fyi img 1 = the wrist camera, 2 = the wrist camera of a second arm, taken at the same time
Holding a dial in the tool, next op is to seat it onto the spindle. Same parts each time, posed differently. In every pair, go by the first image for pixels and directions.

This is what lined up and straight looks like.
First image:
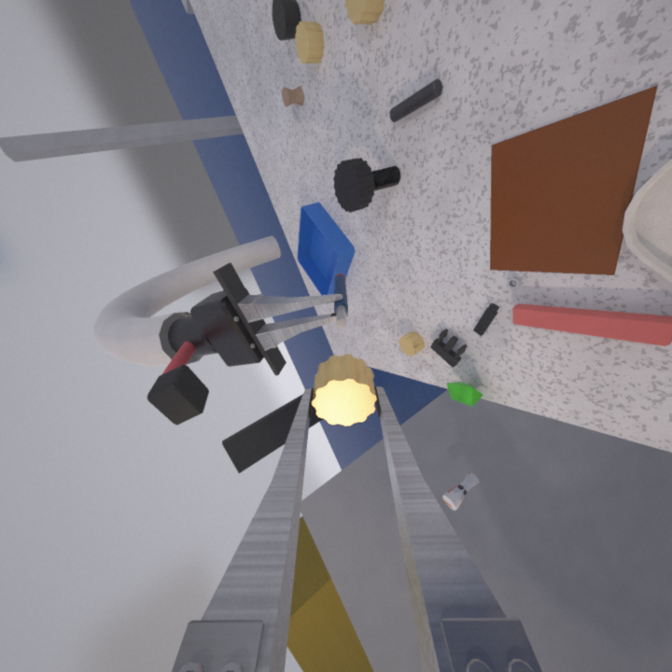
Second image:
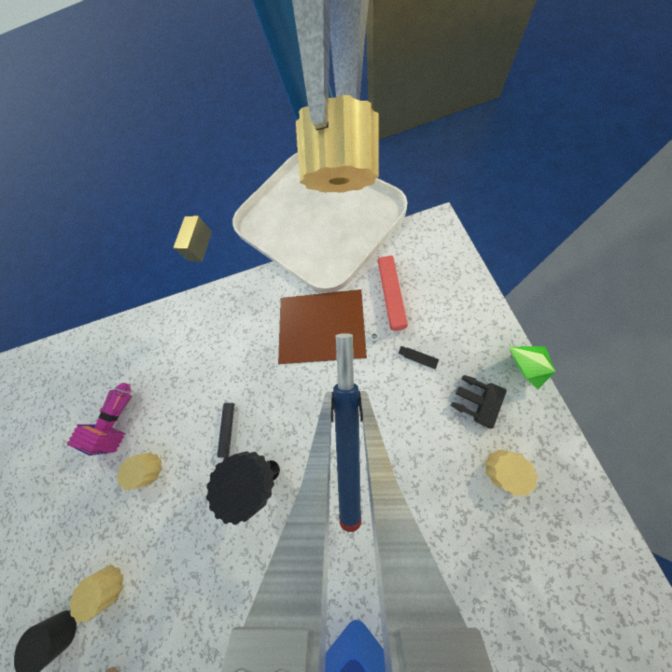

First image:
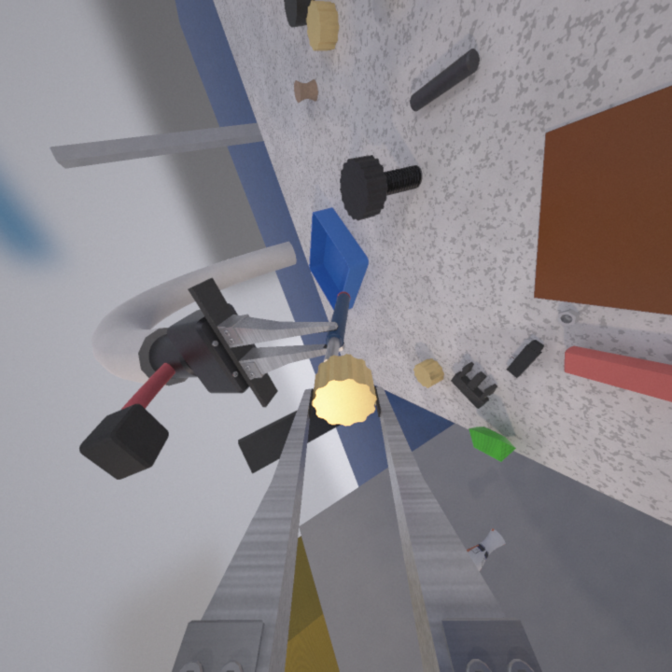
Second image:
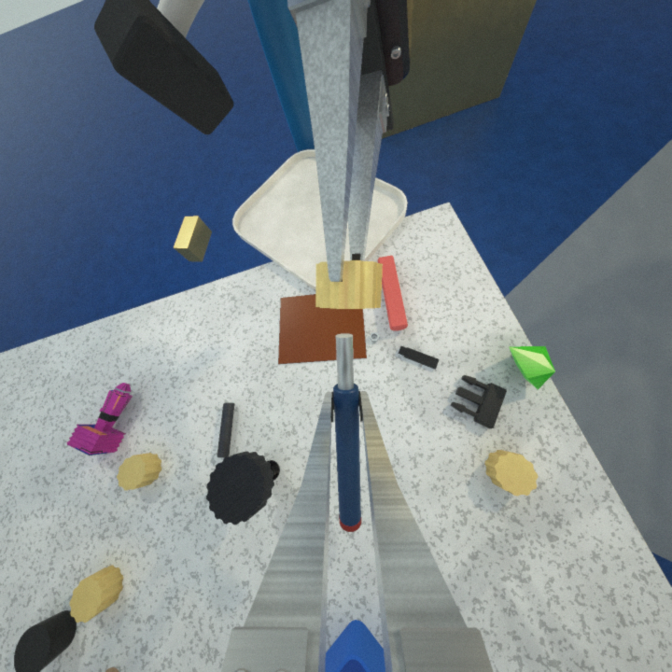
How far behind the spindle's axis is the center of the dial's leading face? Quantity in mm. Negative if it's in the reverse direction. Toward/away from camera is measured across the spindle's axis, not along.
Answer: -1.9

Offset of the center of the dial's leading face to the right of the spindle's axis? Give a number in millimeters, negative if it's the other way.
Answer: 9.4

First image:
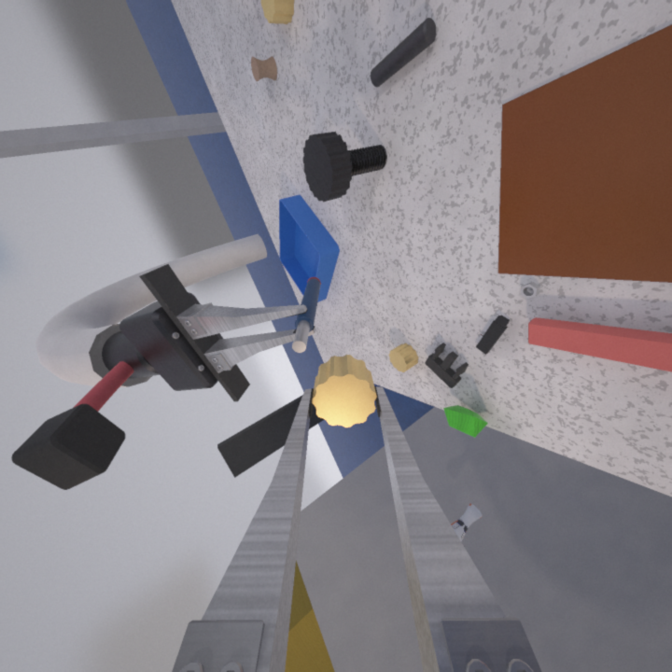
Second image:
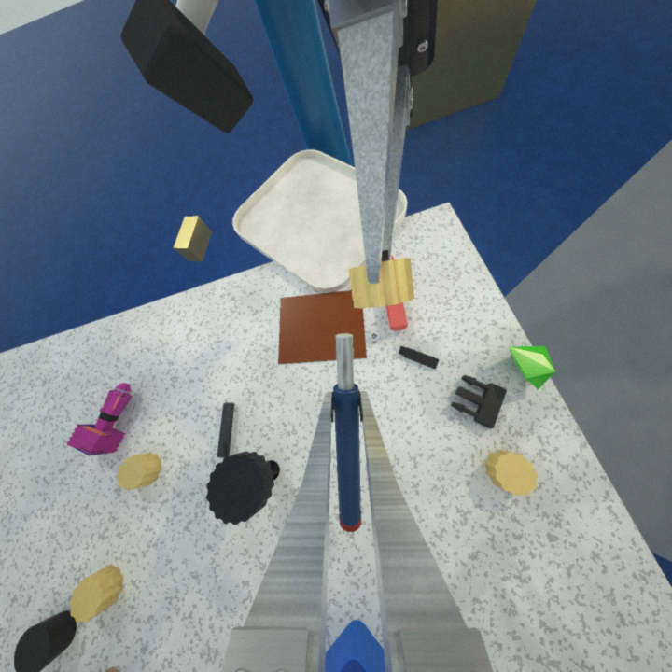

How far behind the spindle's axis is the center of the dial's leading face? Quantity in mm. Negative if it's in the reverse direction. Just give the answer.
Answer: 11.6

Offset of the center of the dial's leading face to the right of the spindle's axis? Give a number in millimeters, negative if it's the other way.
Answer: 27.9

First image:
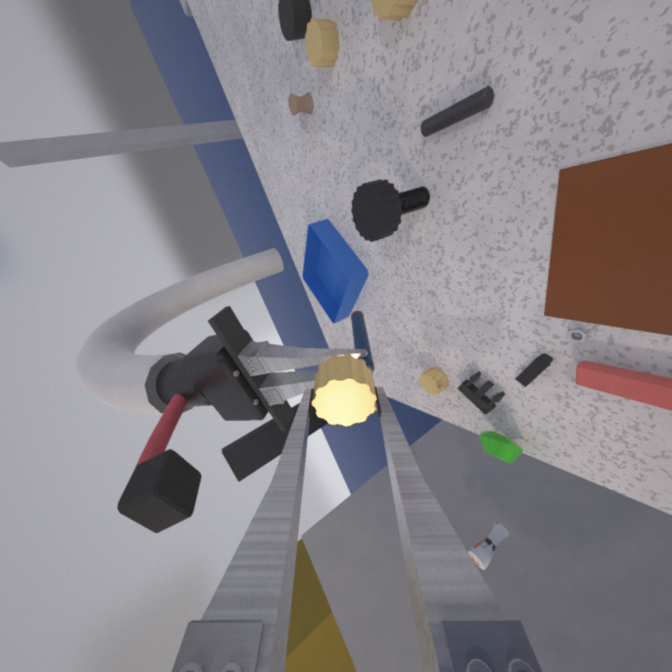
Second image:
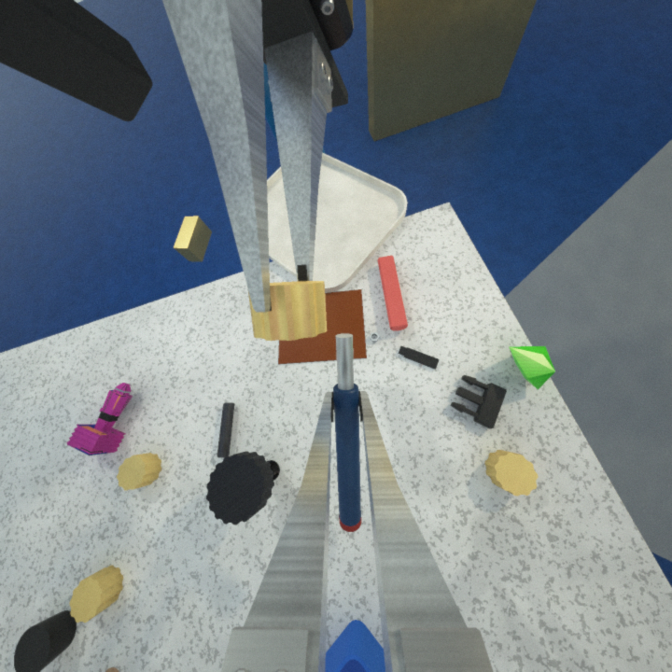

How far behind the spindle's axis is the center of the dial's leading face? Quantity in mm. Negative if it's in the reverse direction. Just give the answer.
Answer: -21.0

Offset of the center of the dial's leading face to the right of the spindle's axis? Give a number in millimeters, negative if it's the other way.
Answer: -14.8
